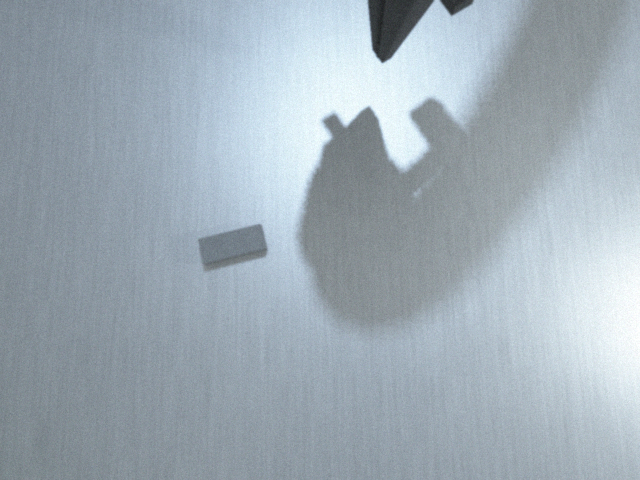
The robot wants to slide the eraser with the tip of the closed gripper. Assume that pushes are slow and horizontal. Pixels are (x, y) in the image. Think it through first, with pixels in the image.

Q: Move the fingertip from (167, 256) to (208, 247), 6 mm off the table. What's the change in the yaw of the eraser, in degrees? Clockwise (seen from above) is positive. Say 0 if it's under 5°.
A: Center of mass: (233, 244)
Looking along the push, its line passes 3 mm left of the center of mass.
That leaves almost no lever to turn it.
Answer: 0
